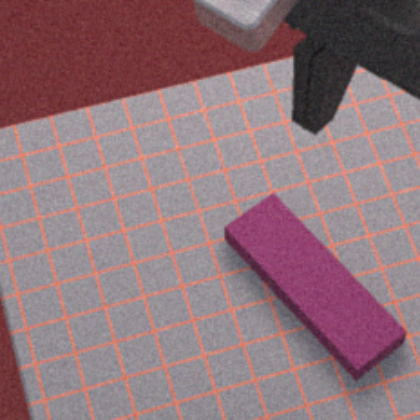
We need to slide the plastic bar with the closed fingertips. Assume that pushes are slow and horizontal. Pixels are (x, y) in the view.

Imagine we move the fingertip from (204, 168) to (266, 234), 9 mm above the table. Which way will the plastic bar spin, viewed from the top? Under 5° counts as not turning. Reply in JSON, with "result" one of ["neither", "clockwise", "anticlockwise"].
{"result": "neither"}
